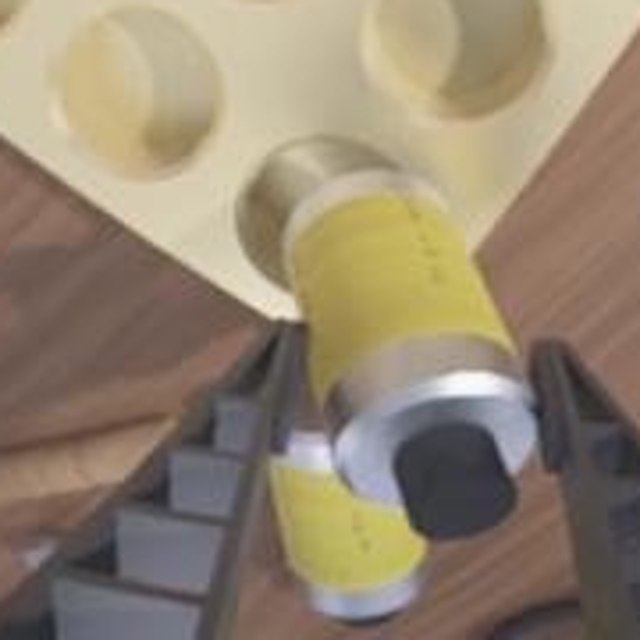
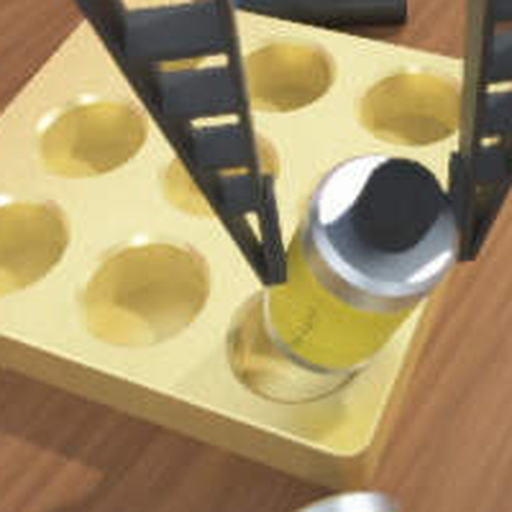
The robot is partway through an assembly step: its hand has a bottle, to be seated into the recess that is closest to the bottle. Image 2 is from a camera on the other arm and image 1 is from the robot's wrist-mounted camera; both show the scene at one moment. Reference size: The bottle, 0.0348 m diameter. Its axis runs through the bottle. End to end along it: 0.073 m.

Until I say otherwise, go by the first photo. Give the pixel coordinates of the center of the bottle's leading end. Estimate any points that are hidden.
[366, 232]
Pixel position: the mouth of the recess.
[327, 222]
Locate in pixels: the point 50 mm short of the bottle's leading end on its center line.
[426, 407]
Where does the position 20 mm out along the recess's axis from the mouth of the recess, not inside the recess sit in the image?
[318, 262]
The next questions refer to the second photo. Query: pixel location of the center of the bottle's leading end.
[324, 315]
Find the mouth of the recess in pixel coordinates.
[296, 338]
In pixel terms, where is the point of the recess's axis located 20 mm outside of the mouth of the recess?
[290, 297]
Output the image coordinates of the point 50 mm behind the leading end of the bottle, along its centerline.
[374, 239]
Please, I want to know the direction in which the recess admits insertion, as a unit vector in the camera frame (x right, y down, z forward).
[0.05, 0.66, 0.75]
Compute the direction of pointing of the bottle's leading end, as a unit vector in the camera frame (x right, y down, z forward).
[-0.24, 0.47, 0.85]
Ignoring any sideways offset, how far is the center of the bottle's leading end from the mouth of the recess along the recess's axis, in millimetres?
6.8 mm
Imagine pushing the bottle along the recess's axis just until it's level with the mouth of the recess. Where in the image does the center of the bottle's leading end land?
[326, 329]
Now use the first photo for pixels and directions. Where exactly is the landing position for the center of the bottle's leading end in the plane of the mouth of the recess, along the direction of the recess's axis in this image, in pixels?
[367, 219]
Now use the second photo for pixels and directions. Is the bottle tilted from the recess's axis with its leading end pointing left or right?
Left
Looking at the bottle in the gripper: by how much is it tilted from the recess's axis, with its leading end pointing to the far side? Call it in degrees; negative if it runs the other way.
14
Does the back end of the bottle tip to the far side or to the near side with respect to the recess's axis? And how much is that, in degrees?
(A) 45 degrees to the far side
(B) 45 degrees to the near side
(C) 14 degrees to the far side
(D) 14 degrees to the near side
D
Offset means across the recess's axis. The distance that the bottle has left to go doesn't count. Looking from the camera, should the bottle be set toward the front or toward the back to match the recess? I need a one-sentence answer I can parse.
It should be set toward the front.
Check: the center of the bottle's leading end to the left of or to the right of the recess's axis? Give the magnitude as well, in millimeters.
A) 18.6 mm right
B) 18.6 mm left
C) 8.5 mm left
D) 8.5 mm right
D
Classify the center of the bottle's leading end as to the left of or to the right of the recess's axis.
Right
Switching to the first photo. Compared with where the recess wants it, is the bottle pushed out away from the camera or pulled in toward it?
Pulled in
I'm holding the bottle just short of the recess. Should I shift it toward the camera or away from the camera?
I should shift it away from the camera.
